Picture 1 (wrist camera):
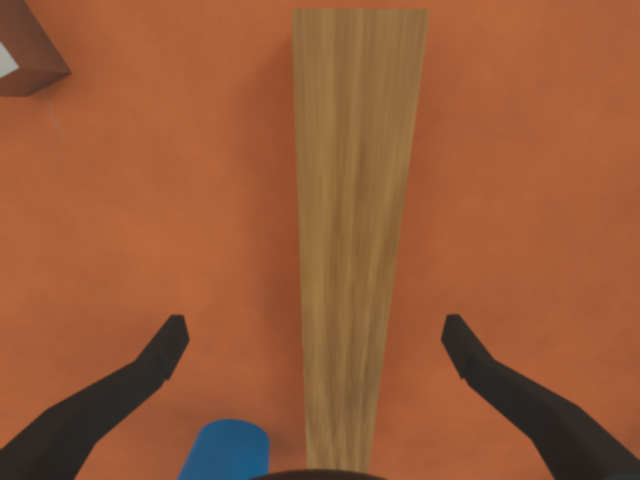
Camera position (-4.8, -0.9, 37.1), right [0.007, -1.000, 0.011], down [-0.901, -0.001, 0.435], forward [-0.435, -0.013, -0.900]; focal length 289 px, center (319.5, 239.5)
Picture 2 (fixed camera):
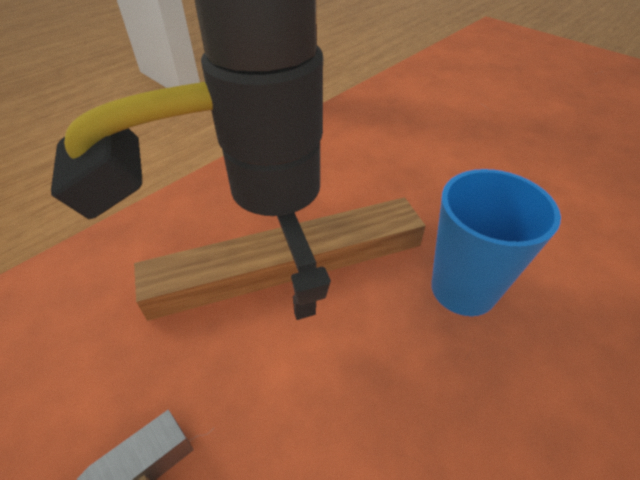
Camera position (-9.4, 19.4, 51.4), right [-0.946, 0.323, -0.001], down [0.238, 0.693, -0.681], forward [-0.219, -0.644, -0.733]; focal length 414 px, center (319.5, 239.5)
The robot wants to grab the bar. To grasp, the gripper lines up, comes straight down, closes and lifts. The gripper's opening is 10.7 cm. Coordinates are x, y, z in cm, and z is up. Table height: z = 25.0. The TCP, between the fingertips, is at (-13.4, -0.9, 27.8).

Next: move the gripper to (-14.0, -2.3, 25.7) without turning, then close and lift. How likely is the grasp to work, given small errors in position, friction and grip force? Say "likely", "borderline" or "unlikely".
likely

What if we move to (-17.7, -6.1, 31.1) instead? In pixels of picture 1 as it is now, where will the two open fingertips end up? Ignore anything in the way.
(312, 474) and (589, 472)
